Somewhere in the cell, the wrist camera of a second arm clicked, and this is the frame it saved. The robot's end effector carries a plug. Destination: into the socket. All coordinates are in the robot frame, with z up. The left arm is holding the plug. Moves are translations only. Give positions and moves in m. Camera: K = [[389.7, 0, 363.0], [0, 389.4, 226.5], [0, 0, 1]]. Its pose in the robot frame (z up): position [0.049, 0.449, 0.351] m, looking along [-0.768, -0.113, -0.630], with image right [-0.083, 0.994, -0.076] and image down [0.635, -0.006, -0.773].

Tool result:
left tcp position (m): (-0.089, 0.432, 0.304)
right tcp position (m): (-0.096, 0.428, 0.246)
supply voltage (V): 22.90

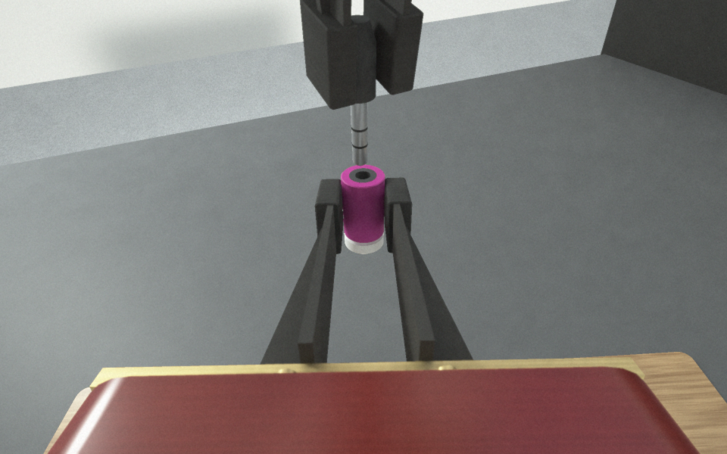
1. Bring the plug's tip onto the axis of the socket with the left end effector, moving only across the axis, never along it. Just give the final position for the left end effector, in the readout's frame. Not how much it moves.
(-0.093, 0.433, 0.304)
